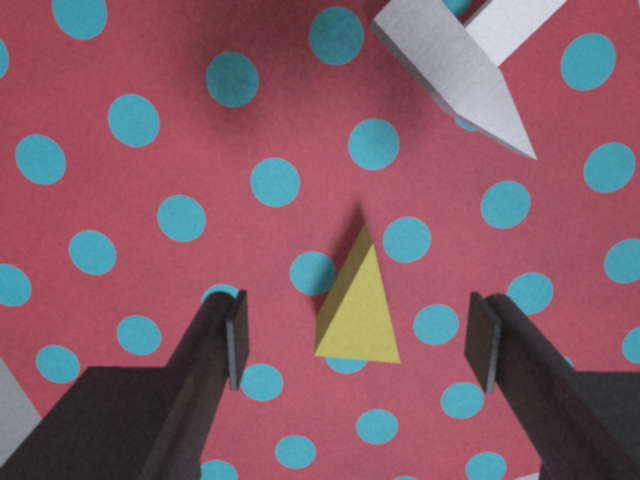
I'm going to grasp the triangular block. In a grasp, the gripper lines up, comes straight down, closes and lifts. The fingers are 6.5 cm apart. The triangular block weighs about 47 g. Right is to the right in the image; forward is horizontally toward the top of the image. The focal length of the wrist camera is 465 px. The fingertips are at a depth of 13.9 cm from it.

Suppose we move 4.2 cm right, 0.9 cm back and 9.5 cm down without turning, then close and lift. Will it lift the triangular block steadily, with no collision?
No

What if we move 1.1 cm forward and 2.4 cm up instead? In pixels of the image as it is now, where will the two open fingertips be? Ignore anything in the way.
(230, 327) and (499, 330)

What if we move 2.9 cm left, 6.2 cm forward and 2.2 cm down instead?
(154, 102) and (367, 103)

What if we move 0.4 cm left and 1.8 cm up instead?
(223, 353) and (471, 355)

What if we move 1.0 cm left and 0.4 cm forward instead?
(214, 308) and (433, 310)
